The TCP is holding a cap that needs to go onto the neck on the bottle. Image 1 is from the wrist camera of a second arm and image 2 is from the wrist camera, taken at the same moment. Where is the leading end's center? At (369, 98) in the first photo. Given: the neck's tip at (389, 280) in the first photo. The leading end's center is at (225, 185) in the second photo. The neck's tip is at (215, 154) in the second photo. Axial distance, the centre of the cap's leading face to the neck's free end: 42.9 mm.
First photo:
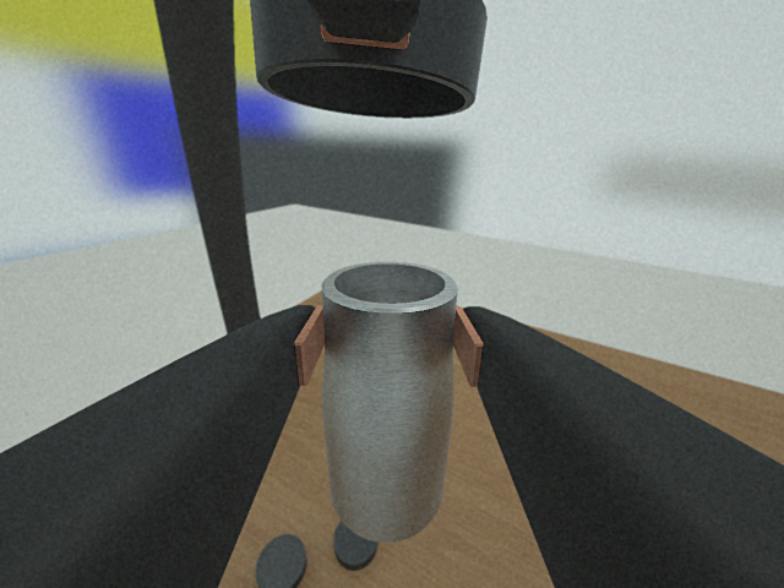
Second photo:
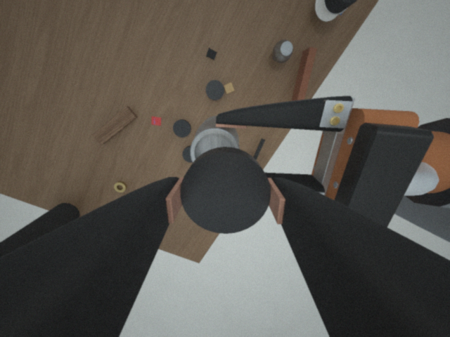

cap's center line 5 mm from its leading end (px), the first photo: (370, 69)
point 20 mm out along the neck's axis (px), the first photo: (391, 208)
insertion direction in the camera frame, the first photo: [-0.02, 0.92, 0.39]
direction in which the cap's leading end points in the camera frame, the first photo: [-0.07, 0.93, 0.37]
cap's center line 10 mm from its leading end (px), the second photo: (225, 194)
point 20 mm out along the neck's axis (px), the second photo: (213, 162)
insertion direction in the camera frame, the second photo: [-0.01, -0.36, 0.93]
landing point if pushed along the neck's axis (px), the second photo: (224, 160)
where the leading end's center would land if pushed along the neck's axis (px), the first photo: (371, 290)
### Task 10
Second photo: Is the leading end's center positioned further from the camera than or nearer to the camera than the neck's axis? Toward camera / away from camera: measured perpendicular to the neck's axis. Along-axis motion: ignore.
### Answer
further
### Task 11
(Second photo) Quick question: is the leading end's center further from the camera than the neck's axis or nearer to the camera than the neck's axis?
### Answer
further
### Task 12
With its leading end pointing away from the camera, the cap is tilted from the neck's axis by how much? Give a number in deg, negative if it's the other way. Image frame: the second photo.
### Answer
3
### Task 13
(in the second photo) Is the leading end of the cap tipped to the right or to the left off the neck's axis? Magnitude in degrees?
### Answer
right, 1°
